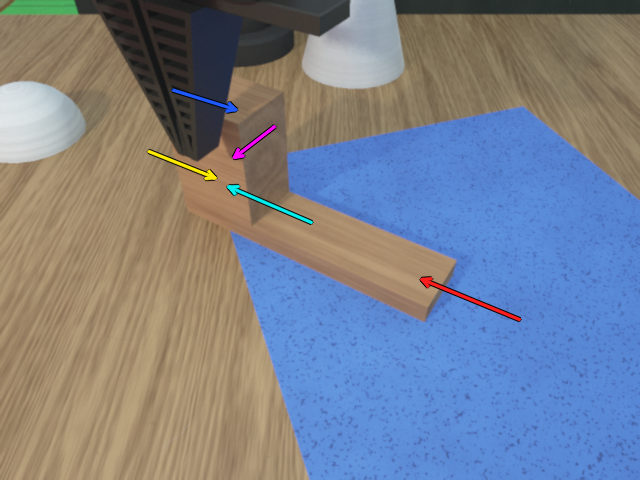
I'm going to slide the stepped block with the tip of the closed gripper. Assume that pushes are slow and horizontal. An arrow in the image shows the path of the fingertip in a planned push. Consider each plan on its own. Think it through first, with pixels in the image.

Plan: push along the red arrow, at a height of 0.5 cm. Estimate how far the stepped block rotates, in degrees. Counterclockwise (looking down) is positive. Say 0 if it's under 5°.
Center of mass: (259, 178)
Path: (519, 319) to (422, 279)
Looking along the push, its line passes 0.1 cm left of the center of mass.
That leaves almost no lever to turn it.
Answer: 0

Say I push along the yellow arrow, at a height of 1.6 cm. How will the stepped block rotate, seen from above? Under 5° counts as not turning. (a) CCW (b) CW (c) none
Center of mass: (259, 178)
Path: (149, 151) to (214, 177)
The line of the push goes through the center of mass.
That leaves almost no lever to turn it.
Answer: c
